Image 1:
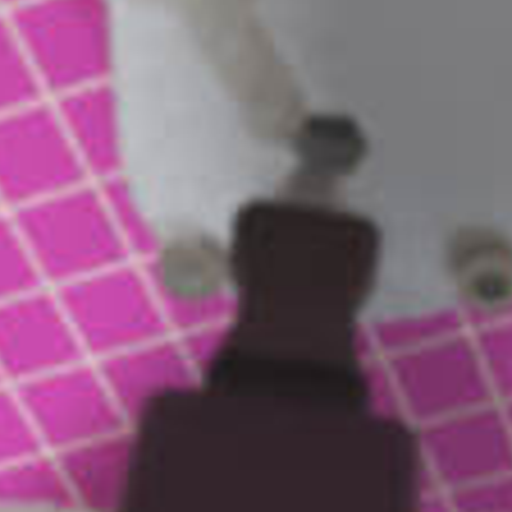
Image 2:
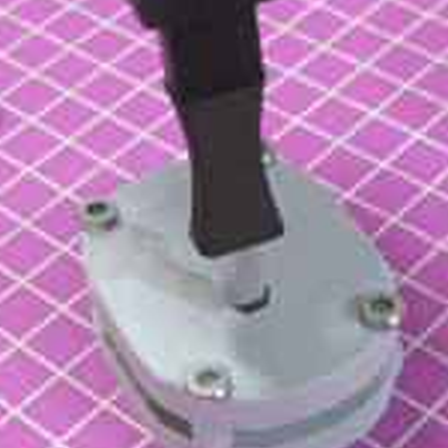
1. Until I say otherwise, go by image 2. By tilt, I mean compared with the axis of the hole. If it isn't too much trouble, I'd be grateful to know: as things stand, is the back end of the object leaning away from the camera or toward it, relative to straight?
Away
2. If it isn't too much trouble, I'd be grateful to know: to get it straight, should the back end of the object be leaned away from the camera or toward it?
Toward
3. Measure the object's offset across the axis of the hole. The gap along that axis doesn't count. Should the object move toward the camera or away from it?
away
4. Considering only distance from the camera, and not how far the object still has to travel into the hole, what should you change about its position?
Move it farther from the camera
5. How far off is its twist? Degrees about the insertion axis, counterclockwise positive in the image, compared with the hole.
-7
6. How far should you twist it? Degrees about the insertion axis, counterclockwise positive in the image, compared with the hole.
+7
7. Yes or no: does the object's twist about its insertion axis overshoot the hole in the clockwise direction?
Yes
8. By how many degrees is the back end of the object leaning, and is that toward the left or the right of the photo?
3°, toward the left.
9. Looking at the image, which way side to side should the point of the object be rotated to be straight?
Left
